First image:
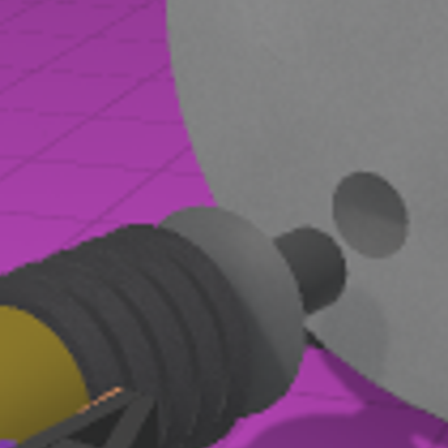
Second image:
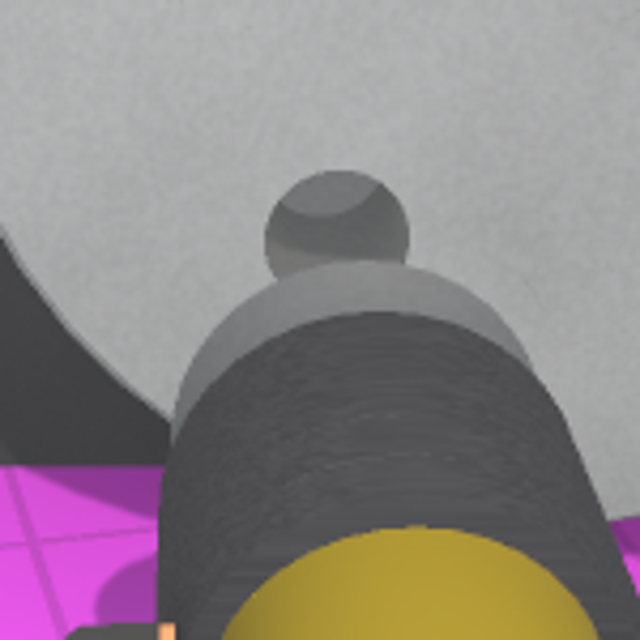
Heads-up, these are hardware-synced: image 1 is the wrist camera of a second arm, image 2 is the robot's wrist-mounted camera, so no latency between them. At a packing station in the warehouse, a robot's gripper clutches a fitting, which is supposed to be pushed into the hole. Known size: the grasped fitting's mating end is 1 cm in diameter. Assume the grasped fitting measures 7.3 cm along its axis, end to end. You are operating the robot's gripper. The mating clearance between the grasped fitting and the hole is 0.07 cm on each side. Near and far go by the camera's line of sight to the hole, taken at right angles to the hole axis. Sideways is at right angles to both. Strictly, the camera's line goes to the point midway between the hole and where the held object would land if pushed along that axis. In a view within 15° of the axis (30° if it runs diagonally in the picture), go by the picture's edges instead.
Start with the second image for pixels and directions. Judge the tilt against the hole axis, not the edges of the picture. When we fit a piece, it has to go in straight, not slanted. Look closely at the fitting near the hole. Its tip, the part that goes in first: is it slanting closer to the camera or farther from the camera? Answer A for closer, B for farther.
B
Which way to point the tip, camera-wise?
Toward the camera.
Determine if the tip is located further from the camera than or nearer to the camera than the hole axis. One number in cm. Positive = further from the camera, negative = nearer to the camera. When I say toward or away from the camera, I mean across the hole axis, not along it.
0.2
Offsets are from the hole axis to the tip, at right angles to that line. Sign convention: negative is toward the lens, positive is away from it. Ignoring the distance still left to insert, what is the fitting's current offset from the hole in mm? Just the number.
2
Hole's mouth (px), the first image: (369, 215)
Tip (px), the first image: (314, 266)
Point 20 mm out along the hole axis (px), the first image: (281, 267)
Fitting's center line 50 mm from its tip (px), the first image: (45, 391)
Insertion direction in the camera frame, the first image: [0.56, -0.19, 0.80]
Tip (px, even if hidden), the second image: (338, 337)
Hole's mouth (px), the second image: (336, 241)
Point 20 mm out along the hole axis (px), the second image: (354, 349)
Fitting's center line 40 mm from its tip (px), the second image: (381, 580)
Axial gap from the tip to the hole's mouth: 1.2 cm
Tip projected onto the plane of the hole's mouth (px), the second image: (328, 272)
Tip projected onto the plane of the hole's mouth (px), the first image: (366, 234)
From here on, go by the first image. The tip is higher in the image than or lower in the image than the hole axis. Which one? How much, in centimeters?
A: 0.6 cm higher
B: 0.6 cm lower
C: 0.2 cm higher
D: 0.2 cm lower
D
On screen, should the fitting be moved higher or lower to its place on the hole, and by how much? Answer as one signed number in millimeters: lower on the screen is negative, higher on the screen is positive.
+2 mm
